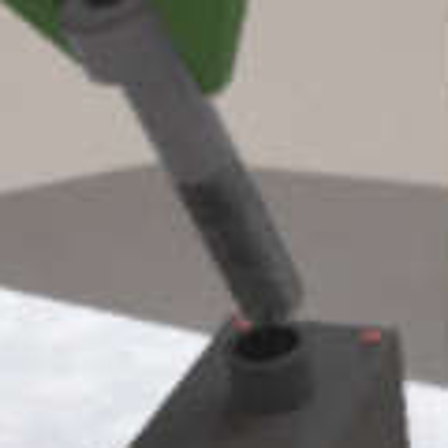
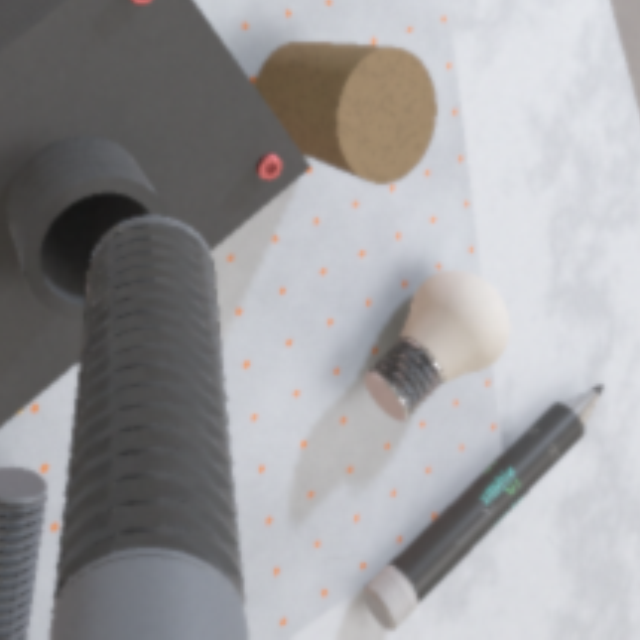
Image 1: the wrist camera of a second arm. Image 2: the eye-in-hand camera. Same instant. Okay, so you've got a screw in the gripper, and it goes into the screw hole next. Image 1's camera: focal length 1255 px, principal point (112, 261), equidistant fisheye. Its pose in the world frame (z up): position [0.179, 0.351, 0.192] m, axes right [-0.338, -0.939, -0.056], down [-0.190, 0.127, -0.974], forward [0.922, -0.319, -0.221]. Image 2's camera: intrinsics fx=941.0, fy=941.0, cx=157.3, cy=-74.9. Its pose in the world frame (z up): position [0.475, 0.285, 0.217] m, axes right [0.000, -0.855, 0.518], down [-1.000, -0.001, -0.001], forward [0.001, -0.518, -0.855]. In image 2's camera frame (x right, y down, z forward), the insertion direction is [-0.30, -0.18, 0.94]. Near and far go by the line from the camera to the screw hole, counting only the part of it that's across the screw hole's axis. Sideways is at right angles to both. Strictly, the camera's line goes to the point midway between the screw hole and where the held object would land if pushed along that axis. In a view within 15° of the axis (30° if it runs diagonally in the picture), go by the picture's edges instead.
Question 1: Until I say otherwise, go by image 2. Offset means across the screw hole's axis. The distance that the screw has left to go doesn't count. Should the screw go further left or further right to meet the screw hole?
left
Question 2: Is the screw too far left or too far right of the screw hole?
right
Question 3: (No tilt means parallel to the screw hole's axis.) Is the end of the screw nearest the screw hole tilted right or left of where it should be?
right
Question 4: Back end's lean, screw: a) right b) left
b
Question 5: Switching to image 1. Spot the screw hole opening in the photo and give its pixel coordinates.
(266, 343)
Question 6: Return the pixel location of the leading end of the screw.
(273, 301)
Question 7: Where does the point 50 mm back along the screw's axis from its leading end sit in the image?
(192, 142)
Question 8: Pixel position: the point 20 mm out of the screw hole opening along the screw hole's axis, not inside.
(253, 269)
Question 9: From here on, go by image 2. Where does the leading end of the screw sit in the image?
(152, 267)
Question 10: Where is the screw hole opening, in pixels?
(100, 249)
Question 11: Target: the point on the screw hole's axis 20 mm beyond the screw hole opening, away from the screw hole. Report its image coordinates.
(143, 338)
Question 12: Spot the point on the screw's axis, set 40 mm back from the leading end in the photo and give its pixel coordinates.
(149, 566)
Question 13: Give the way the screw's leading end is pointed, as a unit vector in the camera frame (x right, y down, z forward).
[0.00, -0.28, 0.96]
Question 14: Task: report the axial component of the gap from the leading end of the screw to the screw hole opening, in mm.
8.9 mm
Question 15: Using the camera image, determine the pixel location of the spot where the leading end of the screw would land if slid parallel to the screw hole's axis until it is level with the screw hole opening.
(132, 233)
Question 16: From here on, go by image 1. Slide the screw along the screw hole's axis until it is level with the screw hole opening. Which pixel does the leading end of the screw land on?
(278, 333)
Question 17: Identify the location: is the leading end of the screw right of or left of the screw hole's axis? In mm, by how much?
right, 3.2 mm
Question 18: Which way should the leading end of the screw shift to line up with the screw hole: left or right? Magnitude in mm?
left, 3.2 mm
